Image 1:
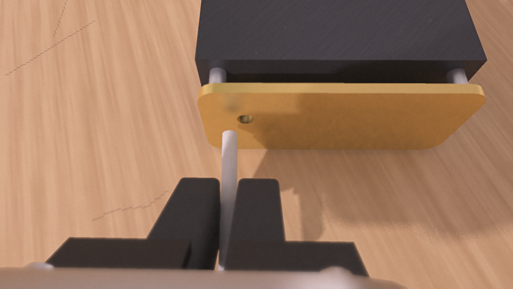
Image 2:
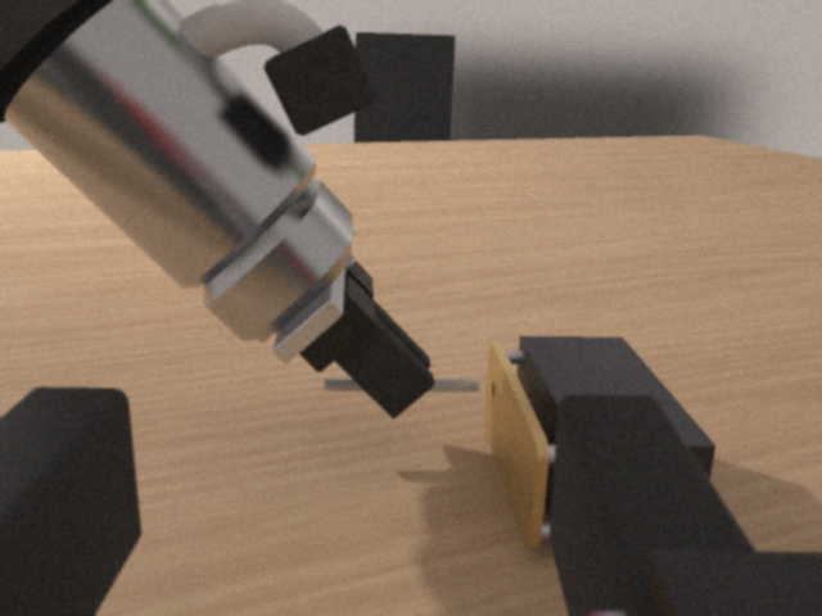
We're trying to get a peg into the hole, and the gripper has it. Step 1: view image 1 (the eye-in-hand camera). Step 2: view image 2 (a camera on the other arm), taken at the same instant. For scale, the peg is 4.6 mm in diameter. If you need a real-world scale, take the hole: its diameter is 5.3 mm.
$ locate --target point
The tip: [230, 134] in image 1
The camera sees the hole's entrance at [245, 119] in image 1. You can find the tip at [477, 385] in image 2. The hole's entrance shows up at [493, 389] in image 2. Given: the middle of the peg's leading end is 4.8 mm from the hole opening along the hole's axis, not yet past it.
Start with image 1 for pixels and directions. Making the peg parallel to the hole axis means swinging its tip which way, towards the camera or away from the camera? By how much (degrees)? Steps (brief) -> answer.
If it were straight, the peg would be seen about 62° from end-on
It's seen about 61° from end-on
Its back end leans 62 - 61 = 1° towards the camera, so its tip points away from the camera
So: towards, 1°
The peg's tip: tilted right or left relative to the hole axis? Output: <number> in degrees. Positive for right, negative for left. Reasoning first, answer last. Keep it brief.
Tip at [230, 134]
30 mm back along its center line: [228, 232]
If it were straight, that would be at [225, 233]
The difference has a component of 2.7 px right
At about 3.76 px/mm, that's 2.7 / 3.76 = 0.7 mm
Its back end leans asin(0.7 / 30) = 1° that way, so its tip points left
So: -1
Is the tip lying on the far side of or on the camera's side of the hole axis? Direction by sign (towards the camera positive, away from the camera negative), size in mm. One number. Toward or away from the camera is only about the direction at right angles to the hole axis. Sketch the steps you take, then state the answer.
Image 1: tip at [230, 134], hole at [245, 119]
Image 2: tip at [477, 385], hole at [493, 389]
Let g be the gap along the axis, d the offset away from image 1's camera, and s the offset to the right in image 1
s ≈ -4.5 mm
In image 1 it looks 4.6 mm out along the axis: 0.86 g + 0.51 d + 0.01 s = 4.6
In image 2 it looks -1.3 mm across the axis (down is positive): 0.88 d + 0.48 s = -1.3
Solving: g = 4.8 mm, d = 1.0 mm
So: -1.0
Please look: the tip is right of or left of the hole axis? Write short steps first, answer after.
Tip at [230, 134], hole at [245, 119]
Gap along the axis ≈ 4.8 mm
Pushed straight in, it lands at [230, 120]
Its miss has a component of 14.6 px left
Scale that way ≈ 3.21 px/mm
Offset = 14.6 / 3.21 = 4.5 mm
So: left
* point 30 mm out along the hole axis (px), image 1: [242, 214]
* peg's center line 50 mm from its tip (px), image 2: [337, 384]
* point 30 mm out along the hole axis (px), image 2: [408, 388]
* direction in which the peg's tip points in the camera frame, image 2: [0.99, 0.02, 0.11]
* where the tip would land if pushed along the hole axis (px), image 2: [491, 385]
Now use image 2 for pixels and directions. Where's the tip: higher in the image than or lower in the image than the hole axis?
higher
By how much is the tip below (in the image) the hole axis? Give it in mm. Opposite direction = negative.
-1.3
